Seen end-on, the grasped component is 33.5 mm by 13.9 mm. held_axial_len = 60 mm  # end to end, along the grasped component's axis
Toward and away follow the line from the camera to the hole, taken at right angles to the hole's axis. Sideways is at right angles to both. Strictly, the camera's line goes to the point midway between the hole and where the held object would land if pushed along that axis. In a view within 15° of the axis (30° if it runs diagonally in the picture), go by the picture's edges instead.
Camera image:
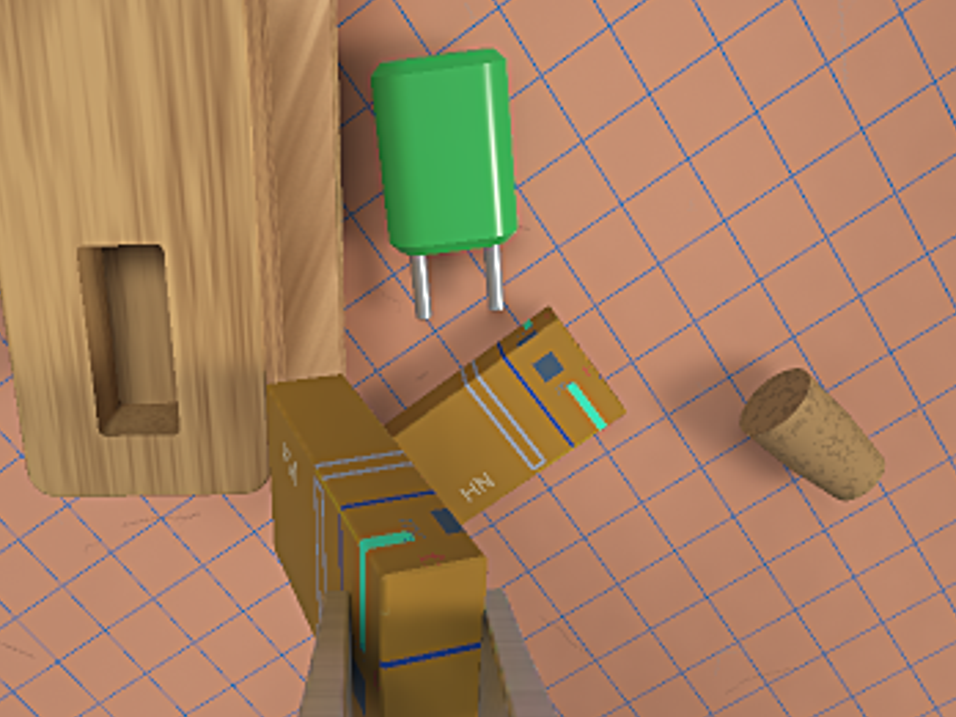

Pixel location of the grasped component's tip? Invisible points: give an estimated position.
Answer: (307, 464)

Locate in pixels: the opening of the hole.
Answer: (130, 343)

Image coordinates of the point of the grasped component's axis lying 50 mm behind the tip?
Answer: (405, 630)

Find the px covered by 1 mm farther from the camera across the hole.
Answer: 5.4

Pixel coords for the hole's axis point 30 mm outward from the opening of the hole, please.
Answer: (87, 404)

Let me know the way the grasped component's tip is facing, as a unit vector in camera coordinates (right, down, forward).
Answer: [-0.30, -0.42, 0.86]

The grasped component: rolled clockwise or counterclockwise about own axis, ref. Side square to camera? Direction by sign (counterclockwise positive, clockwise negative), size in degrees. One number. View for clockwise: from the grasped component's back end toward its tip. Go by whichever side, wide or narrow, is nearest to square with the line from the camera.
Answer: -25

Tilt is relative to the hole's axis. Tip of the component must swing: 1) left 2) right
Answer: 2

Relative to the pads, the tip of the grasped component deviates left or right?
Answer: left

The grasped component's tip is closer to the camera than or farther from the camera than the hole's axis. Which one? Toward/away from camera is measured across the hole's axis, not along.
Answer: farther

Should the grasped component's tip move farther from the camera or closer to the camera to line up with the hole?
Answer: closer

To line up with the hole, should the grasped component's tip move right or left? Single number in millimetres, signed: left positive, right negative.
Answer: 36.2

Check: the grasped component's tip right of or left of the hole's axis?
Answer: right
